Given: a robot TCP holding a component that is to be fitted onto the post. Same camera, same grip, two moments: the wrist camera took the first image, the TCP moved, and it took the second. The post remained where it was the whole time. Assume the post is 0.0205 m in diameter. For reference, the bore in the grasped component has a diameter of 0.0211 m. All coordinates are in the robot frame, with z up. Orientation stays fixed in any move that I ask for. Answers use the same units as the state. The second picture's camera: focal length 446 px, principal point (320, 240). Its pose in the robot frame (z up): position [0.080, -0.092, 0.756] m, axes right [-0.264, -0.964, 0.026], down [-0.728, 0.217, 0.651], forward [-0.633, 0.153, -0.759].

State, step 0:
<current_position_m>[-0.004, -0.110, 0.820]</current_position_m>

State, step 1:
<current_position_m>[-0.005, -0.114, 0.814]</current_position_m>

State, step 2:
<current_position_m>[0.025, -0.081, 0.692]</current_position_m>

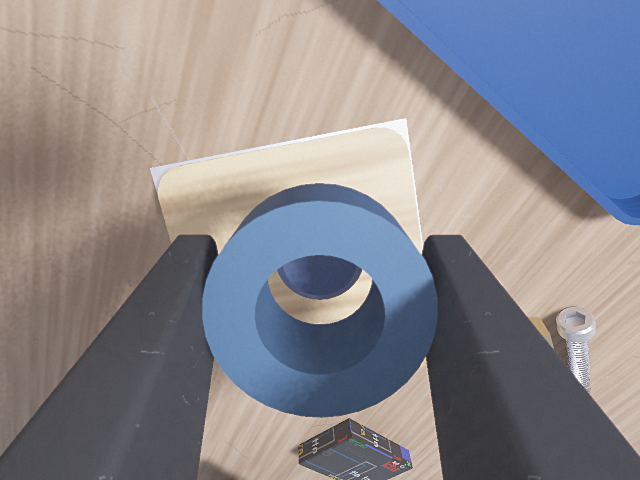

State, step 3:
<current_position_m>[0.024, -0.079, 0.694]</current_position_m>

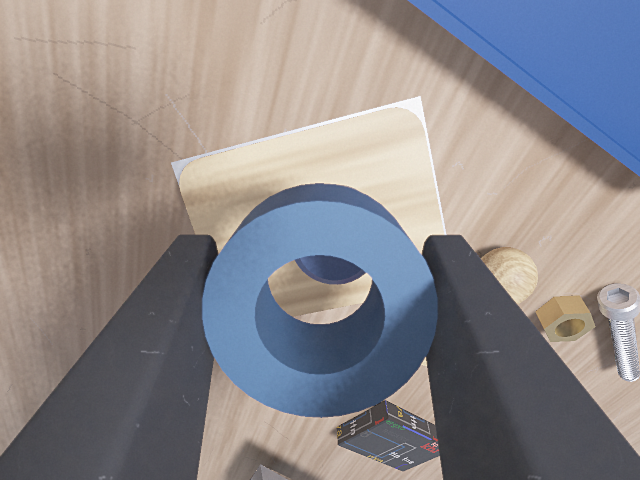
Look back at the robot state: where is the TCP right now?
[0.024, -0.079, 0.694]
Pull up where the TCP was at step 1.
[-0.005, -0.114, 0.814]
